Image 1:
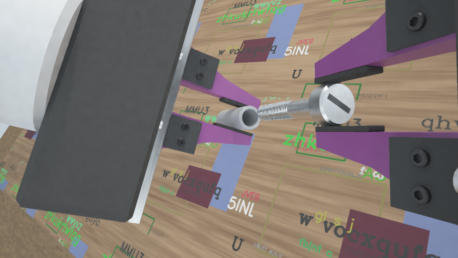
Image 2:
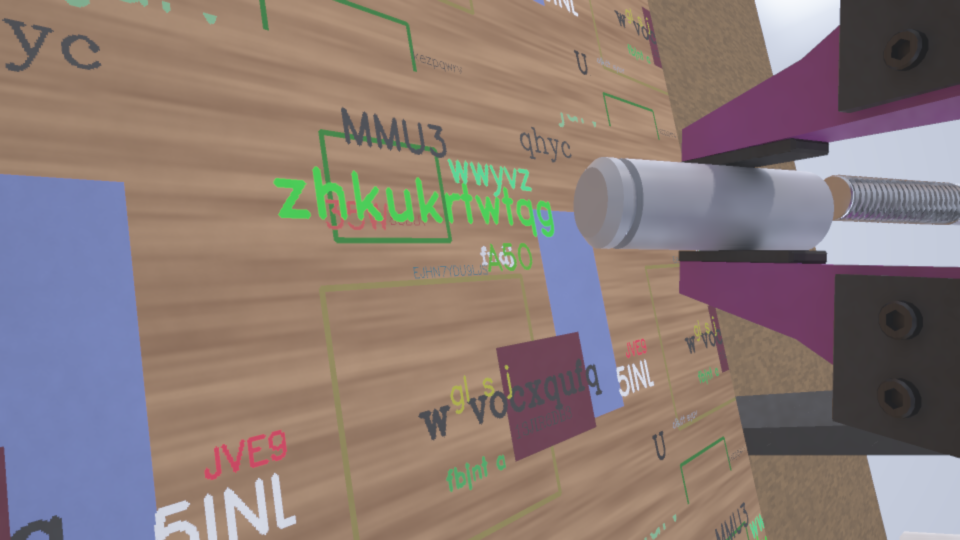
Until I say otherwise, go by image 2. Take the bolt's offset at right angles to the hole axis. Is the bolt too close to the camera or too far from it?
Too far

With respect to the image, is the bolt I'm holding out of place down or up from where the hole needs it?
up

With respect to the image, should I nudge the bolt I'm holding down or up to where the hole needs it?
down
